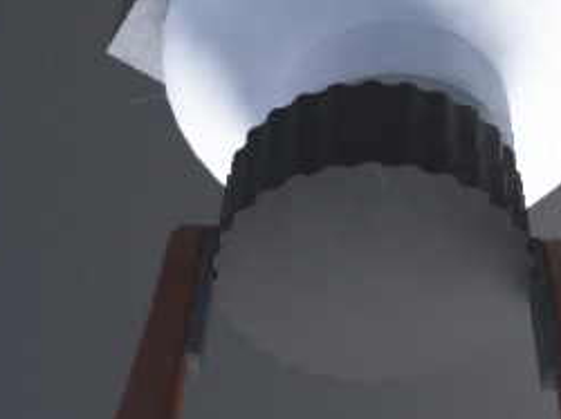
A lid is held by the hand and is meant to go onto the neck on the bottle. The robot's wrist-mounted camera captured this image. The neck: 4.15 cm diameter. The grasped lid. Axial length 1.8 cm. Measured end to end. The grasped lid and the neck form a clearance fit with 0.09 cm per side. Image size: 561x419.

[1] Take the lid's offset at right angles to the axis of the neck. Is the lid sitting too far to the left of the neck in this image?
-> Yes
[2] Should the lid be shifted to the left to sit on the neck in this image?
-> No
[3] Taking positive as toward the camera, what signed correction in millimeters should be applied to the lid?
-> -1 mm
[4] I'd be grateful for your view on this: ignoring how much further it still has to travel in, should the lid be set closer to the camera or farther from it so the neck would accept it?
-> farther
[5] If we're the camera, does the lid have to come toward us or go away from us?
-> away from us
